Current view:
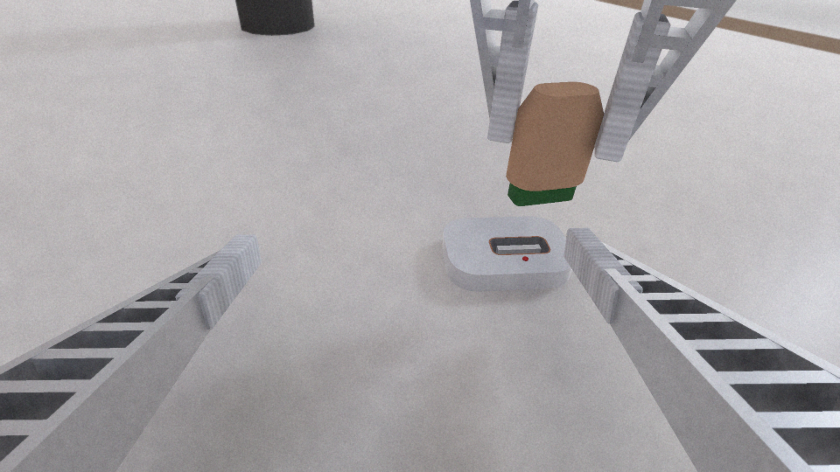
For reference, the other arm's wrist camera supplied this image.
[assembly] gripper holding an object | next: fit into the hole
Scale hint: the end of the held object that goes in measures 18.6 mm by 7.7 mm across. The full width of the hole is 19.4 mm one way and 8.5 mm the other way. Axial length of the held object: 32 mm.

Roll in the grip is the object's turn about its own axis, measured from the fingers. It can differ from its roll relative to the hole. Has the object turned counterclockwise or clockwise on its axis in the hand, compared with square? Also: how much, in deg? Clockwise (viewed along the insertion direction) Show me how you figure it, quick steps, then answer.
Across its lower end, its midline runs from (510,200) to (568,193)
Square in the fingers, that would run from (508,190) to (572,203)
So it's rolled about 32° counterclockwise
So: Counterclockwise, 32 degrees
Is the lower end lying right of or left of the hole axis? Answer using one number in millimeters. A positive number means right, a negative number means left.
2.6
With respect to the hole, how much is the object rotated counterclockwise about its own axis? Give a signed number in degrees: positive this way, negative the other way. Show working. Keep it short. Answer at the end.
Across its lower end, its midline runs from (510,200) to (568,193)
Matched to the hole, that would run from (508,197) to (570,196)
So it's rolled about 8° counterclockwise
So: 8
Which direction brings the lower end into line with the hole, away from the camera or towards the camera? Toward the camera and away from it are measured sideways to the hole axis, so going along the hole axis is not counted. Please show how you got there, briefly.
Lower end at (539,196), hole at (519,245)
Gap along the axis ≈ 24.1 mm
Pushed straight in, it lands at (524,258)
Its miss has a component of 11.1 px towards the camera
Scale that way ≈ 1.87 px/mm
Offset = 11.1 / 1.87 = 5.9 mm
So: Away
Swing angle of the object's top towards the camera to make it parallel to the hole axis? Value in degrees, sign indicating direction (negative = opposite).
0
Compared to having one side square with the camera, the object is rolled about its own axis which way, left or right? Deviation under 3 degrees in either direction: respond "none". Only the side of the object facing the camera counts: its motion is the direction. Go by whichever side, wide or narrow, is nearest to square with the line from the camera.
Right
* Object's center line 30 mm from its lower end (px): (564,96)
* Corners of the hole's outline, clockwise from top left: (488,238), (543,236), (551,252), (494,254)
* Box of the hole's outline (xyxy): [488, 236, 551, 254]
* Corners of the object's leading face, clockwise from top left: (505,193), (562,186), (575,200), (515,207)
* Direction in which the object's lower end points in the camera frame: [-0.03, 0.78, 0.62]
